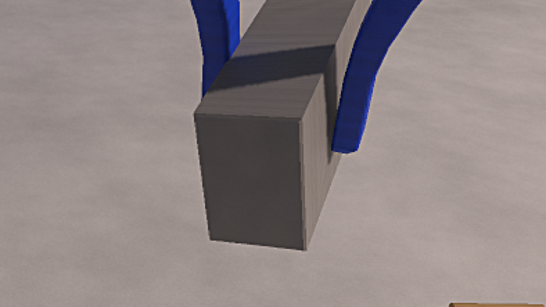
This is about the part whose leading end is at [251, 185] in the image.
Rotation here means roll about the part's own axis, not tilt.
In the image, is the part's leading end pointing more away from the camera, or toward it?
toward

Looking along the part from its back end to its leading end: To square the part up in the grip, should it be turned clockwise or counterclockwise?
counterclockwise

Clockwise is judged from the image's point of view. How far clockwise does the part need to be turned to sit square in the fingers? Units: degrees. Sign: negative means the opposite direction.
9

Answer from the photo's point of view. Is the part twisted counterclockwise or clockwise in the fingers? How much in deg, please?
9° counterclockwise

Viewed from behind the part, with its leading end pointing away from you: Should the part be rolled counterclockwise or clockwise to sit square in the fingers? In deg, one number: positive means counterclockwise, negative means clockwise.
9
